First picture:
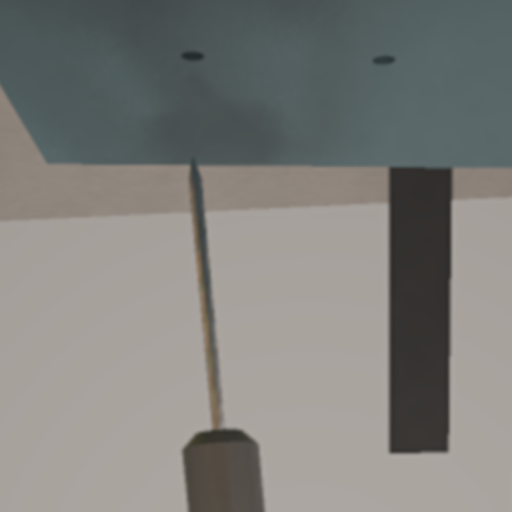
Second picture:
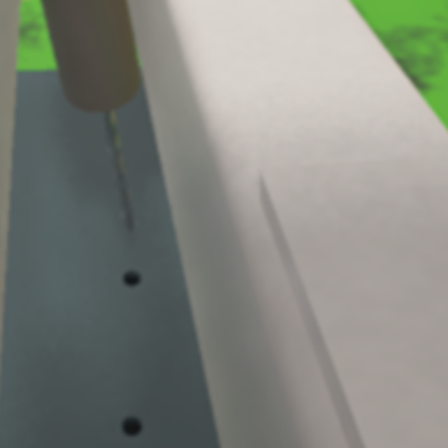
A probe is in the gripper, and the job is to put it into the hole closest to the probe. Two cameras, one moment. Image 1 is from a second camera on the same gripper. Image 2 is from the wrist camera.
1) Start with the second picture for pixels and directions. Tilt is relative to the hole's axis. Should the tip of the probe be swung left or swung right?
It should be swung left.
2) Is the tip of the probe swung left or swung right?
It's swung right.
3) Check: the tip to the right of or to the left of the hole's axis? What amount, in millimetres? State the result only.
0.6 mm right
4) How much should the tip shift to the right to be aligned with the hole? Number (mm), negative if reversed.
-0.6
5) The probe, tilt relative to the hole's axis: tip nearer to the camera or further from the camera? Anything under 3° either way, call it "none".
further
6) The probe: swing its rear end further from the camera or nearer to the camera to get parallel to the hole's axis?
further
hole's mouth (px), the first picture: (192, 56)
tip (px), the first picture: (192, 157)
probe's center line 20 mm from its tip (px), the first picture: (207, 312)
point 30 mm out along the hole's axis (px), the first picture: (204, 301)
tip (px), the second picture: (131, 231)
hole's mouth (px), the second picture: (131, 278)
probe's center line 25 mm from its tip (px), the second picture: (112, 137)
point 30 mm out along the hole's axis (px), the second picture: (120, 152)
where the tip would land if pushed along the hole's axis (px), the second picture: (135, 279)
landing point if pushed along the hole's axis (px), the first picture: (188, 55)
